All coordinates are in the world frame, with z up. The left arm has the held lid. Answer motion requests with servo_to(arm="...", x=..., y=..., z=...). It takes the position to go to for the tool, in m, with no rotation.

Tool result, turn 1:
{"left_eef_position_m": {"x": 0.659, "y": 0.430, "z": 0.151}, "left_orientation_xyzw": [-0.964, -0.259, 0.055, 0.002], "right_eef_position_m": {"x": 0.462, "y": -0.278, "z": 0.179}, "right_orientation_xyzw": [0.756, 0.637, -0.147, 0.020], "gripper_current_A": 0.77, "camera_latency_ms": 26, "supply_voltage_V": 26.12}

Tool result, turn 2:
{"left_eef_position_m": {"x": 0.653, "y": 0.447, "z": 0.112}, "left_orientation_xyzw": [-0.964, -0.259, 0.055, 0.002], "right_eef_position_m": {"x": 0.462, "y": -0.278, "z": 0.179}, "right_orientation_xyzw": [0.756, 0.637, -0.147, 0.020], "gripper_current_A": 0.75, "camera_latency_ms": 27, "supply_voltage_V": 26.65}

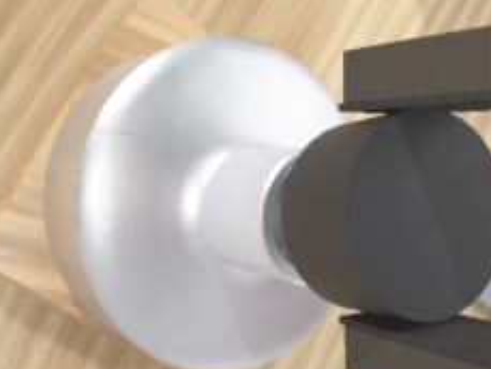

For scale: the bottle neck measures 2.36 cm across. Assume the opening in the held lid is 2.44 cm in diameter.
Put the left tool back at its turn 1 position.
servo_to(arm="left", x=0.659, y=0.430, z=0.151)
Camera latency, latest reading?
27 ms
